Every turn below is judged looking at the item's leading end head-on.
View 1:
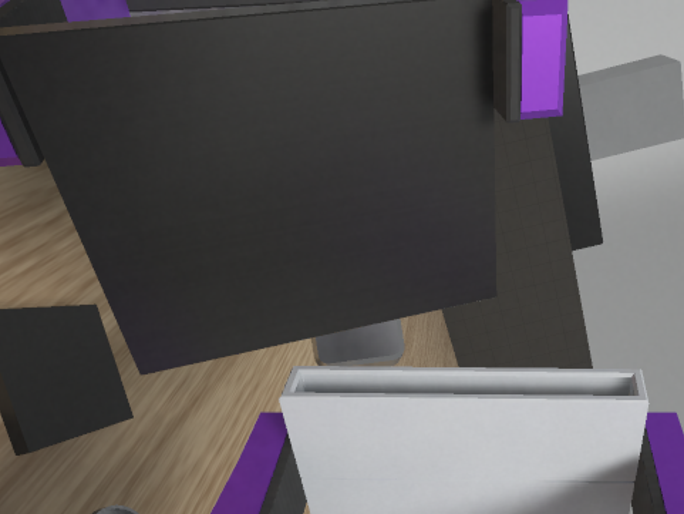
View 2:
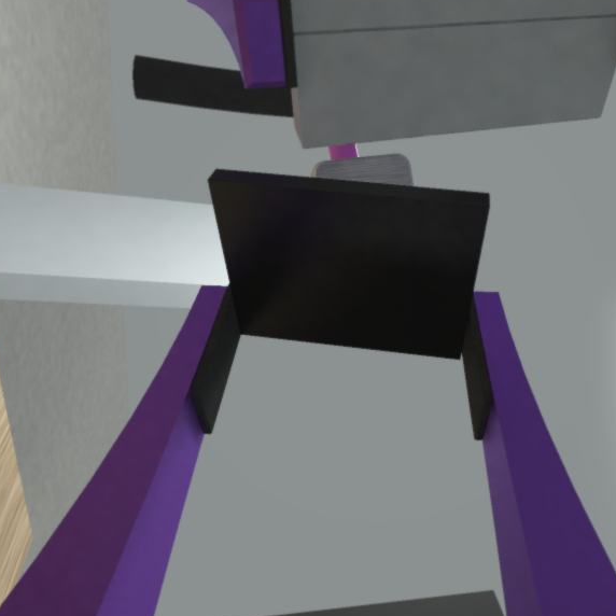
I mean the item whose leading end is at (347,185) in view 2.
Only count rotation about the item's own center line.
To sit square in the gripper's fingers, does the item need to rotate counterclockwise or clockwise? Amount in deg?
counterclockwise, 7 deg
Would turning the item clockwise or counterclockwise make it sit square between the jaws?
counterclockwise
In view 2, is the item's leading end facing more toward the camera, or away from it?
toward
